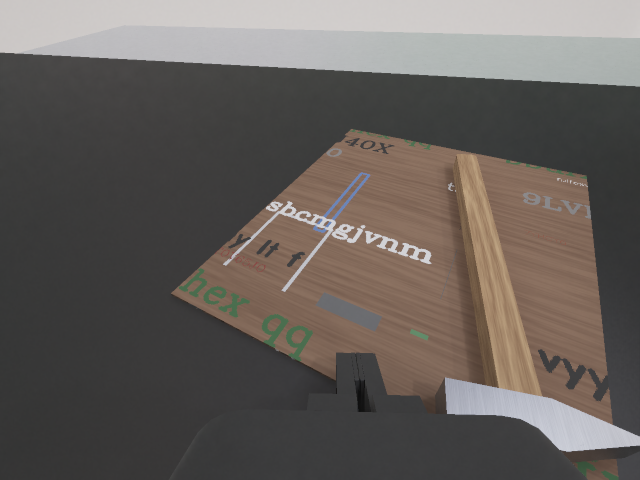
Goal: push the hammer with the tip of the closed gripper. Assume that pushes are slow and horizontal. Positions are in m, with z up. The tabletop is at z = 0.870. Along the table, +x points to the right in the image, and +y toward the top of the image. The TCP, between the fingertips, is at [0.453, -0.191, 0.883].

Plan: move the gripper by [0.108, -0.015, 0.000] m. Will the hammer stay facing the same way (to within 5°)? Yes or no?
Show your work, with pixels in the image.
The push goes from [355, 373] to [575, 401].
In the image, it goes mostly right.
The center of mass is at [507, 379].
The push's line passes below the center of mass.
Pushing right, below the center of mass, turns it counterclockwise.
Answer: No

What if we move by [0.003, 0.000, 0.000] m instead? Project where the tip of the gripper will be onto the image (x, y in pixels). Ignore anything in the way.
[361, 373]

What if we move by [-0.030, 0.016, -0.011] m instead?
[302, 356]

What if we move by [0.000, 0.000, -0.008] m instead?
[354, 379]

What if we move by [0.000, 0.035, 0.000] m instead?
[350, 317]
